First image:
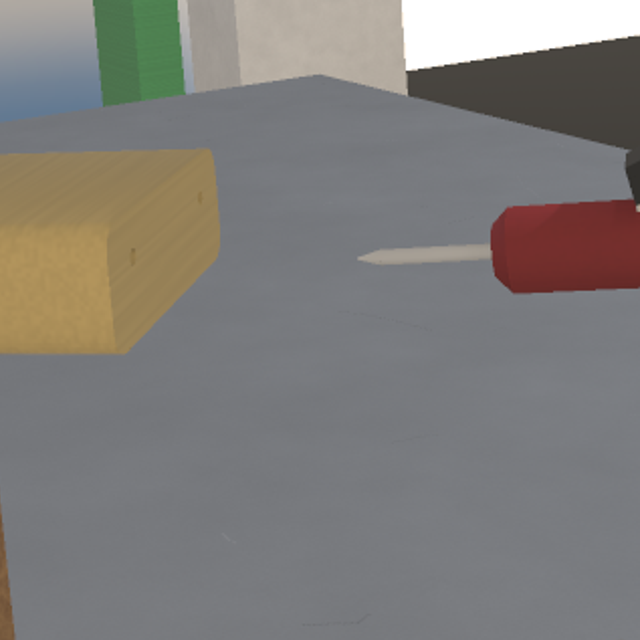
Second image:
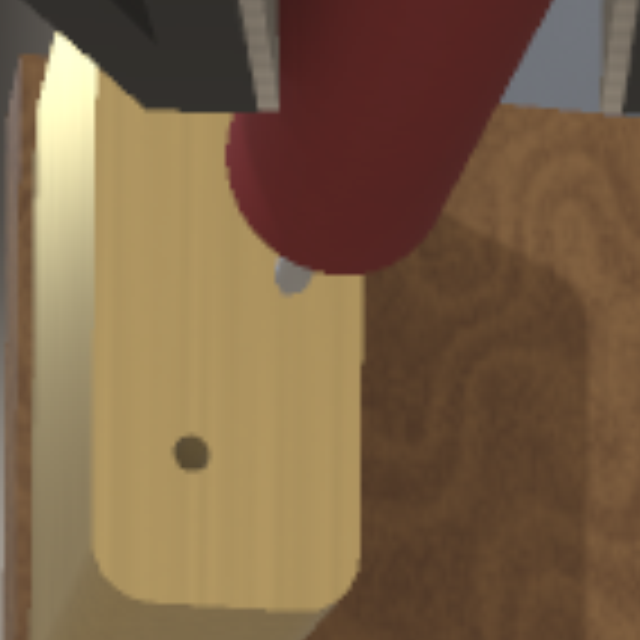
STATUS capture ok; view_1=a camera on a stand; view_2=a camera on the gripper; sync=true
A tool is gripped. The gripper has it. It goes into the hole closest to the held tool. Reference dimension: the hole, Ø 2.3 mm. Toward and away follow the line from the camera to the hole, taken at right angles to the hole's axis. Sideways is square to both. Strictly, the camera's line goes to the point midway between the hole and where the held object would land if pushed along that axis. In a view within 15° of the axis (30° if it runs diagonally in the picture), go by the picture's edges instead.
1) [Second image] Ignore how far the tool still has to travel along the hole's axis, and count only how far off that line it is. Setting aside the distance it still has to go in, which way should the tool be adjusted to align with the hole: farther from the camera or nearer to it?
Nearer
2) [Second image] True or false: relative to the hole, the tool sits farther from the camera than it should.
True
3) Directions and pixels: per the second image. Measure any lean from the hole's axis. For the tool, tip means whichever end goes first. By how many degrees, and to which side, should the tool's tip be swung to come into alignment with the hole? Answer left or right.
2 degrees, left
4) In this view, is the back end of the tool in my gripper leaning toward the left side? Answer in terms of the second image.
Yes
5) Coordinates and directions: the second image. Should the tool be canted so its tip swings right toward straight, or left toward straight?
Left
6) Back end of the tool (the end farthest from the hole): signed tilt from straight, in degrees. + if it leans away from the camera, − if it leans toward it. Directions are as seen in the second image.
-2°
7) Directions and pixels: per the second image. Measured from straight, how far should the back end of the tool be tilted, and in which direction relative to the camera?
2°, away from the camera
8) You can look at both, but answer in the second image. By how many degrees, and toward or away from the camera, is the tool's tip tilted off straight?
2 degrees, away from the camera.
